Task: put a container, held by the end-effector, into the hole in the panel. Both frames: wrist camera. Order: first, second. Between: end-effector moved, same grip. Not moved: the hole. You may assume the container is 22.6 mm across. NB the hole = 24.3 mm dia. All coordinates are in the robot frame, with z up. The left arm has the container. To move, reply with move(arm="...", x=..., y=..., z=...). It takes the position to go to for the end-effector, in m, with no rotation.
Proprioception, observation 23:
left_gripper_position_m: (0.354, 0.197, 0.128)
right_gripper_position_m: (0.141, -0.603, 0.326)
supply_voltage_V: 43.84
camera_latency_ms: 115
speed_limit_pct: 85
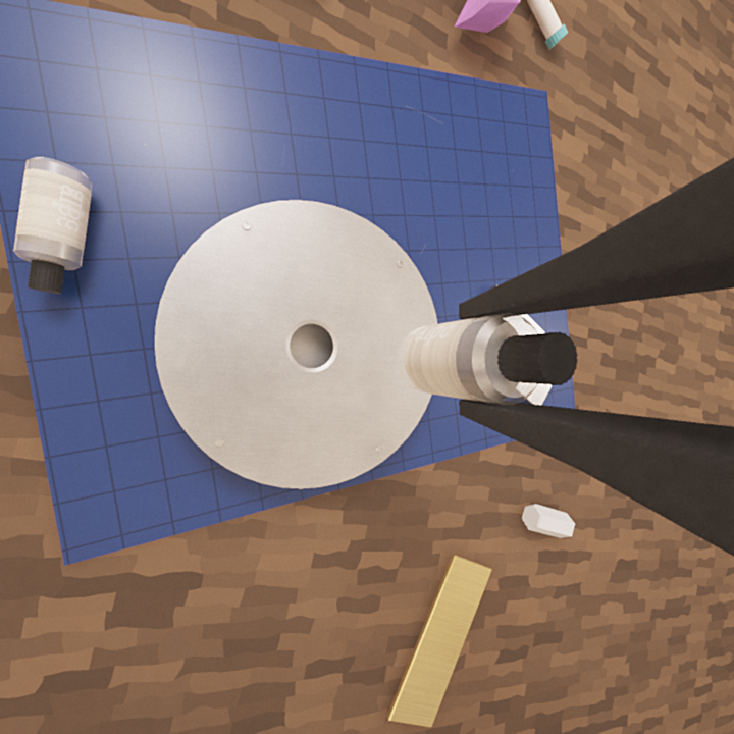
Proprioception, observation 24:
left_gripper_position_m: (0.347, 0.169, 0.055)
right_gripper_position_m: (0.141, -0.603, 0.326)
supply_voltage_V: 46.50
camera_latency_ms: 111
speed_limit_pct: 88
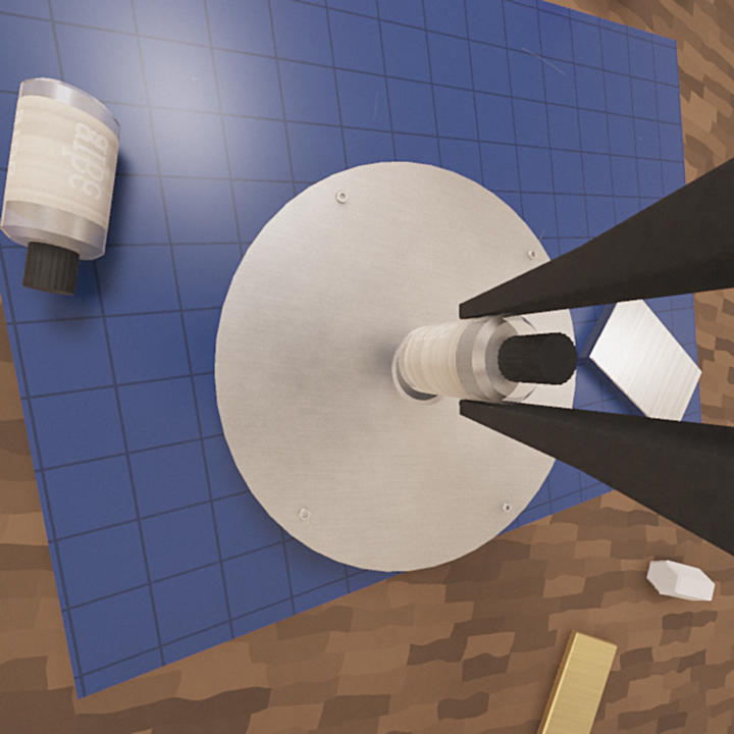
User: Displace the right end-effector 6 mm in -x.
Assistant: move(arm="right", x=0.135, y=-0.603, z=0.326)
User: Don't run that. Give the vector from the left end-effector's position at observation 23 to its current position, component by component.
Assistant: (-0.007, -0.028, -0.073)
